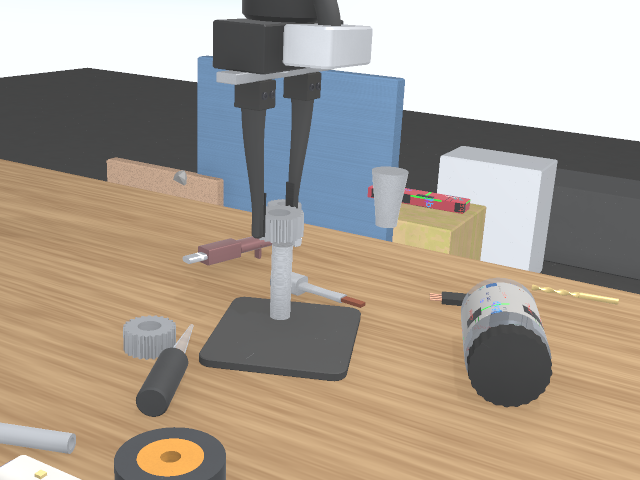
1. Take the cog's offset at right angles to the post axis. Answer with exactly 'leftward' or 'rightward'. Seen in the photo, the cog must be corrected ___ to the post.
rightward
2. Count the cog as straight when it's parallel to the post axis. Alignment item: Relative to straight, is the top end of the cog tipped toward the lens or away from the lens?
The top end is tipped 2.0° toward the lens.
